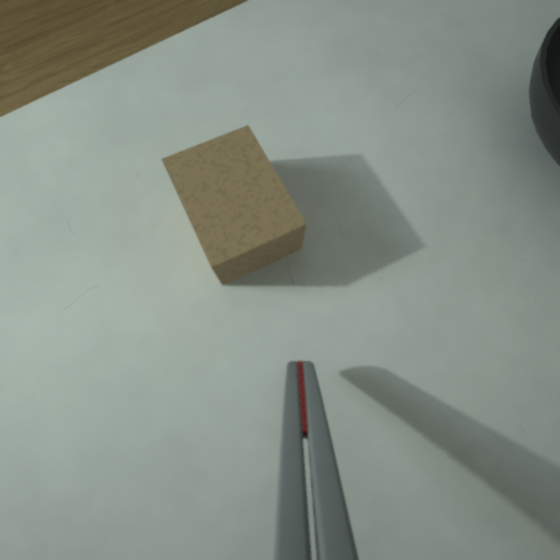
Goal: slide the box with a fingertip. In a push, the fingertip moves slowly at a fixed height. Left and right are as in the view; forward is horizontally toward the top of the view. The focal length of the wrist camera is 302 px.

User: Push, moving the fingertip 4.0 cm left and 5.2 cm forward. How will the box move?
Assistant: It slides, and turns clockwise by about 15° (seen from above).
